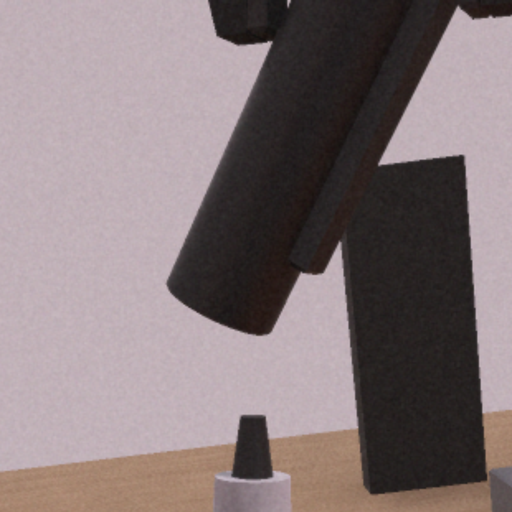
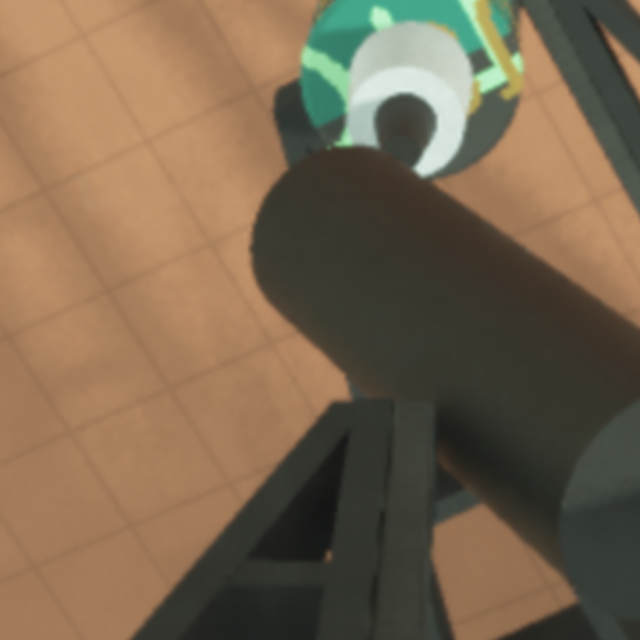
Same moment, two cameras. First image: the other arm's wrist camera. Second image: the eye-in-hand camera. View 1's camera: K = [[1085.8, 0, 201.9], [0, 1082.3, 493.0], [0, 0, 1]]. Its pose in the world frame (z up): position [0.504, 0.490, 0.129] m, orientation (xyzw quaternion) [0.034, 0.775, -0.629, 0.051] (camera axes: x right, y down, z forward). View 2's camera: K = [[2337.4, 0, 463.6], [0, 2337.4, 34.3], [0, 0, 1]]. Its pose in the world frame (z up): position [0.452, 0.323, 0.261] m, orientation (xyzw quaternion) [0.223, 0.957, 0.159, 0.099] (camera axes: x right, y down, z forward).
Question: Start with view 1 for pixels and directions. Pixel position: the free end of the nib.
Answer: (253, 416)
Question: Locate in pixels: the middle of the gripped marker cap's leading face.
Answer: (218, 308)
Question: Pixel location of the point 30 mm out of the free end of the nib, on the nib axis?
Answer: (255, 133)
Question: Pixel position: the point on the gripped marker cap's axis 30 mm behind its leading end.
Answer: (345, 37)
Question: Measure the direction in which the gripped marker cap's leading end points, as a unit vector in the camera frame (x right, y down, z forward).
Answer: [-0.41, 0.83, 0.38]
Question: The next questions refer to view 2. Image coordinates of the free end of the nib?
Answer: (401, 154)
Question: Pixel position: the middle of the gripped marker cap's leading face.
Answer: (338, 235)
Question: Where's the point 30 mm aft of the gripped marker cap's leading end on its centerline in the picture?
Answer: (559, 413)
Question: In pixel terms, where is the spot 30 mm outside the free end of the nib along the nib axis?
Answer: (378, 327)
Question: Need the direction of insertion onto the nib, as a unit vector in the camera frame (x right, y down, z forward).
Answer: [0.02, -0.28, 0.96]
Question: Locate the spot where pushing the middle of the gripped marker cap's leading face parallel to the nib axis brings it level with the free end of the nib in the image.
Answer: (350, 173)
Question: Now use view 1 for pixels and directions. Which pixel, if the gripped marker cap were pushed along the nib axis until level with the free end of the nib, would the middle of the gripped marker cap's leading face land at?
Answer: (218, 415)
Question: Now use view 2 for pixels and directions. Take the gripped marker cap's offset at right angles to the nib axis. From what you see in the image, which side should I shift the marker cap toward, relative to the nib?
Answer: The right
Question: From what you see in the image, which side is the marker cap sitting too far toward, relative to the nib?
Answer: The left
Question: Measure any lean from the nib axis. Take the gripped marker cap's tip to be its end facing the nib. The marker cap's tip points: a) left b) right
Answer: a
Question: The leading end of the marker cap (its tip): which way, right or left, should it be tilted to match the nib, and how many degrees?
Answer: Right, 27°
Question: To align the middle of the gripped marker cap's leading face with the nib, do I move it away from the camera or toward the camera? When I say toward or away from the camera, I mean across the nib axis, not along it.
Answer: toward
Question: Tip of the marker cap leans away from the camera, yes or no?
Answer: Yes
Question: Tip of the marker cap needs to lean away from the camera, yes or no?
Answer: No
